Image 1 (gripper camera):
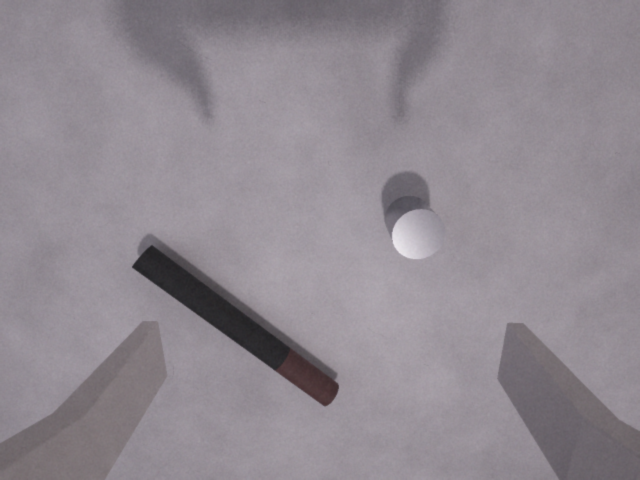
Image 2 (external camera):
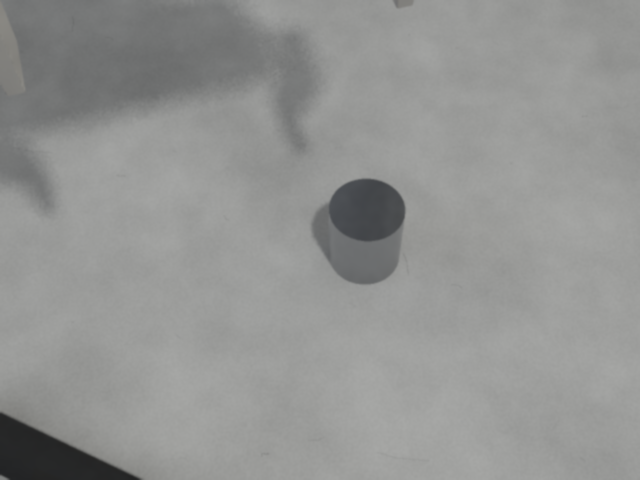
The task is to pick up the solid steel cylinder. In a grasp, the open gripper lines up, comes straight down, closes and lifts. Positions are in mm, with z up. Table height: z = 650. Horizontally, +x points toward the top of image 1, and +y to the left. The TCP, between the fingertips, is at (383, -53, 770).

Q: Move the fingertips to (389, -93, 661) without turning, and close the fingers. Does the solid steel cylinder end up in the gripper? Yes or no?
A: Yes

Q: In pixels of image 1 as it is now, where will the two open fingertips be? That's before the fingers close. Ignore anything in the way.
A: (325, 213) and (493, 213)

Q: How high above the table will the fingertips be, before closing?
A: 11 mm
